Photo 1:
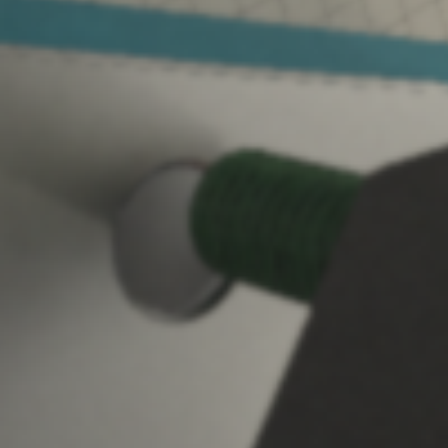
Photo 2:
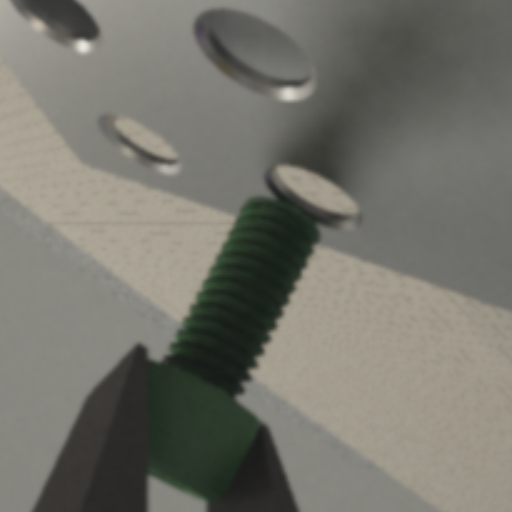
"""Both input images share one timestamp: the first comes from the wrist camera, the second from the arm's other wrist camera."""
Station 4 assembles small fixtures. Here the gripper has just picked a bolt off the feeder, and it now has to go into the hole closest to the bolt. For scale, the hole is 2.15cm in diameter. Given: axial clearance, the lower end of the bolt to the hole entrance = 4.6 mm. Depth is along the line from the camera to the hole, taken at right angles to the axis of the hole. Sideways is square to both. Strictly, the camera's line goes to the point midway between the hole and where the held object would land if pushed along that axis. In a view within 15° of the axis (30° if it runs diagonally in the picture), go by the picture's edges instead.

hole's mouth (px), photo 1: (183, 242)
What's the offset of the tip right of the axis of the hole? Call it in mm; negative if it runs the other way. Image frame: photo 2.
-3.6
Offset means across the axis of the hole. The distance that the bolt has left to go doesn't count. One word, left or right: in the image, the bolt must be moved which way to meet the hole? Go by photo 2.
right
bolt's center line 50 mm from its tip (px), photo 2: (183, 414)
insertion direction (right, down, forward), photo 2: [0.49, -0.82, 0.31]
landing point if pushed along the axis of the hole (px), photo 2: (292, 202)
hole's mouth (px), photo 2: (312, 199)
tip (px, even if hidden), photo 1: (242, 213)
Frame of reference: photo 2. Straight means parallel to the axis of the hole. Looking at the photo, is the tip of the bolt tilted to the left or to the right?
To the left.
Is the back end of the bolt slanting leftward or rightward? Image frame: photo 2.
It slants rightward.
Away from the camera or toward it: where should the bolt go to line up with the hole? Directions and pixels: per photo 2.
Toward it
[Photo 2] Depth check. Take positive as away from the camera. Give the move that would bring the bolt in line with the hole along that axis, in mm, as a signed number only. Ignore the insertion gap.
-7.4
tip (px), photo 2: (283, 219)
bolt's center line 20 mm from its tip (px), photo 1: (327, 238)
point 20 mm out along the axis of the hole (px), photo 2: (271, 274)
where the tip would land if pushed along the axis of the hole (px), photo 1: (223, 208)
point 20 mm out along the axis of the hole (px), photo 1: (269, 269)
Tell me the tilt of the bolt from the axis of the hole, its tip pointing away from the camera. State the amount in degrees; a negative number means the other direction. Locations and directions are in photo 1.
2
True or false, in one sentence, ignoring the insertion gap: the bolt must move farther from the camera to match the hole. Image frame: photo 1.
False, it must not move farther from the camera.
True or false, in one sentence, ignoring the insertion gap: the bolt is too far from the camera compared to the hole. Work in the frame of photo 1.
True, it is too far from the camera.
